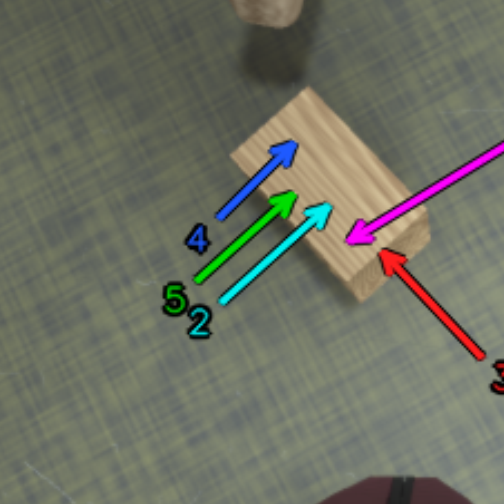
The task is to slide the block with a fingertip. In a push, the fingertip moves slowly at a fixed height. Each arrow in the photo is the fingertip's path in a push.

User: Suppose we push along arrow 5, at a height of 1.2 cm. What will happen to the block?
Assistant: It slides, and turns clockwise by about 10° (seen from above).
